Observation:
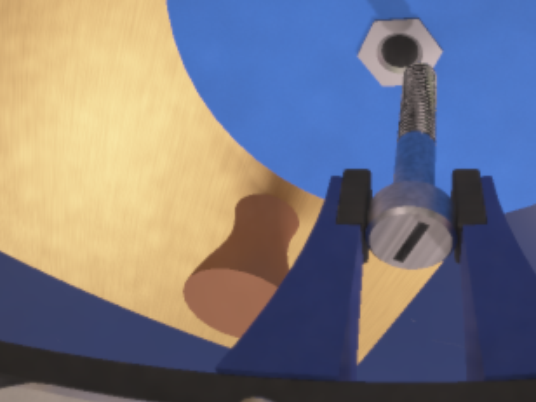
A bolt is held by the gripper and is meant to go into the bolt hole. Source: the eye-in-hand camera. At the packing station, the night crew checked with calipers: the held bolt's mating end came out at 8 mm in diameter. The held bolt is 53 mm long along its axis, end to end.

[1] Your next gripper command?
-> Move the bolt 5.4 mm left. Then push it straight in.
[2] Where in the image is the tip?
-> (420, 75)
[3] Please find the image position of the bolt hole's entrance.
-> (399, 53)
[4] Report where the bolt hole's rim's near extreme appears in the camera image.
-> (401, 37)
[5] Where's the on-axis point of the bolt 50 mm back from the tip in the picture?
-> (411, 228)
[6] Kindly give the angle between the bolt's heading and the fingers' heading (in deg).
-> 4°
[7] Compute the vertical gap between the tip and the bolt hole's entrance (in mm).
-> 10.5 mm
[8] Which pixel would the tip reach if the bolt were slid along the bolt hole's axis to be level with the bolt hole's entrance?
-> (421, 54)
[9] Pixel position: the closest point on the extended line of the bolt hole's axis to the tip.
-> (397, 75)
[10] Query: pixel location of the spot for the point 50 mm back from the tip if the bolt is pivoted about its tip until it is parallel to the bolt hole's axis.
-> (411, 228)
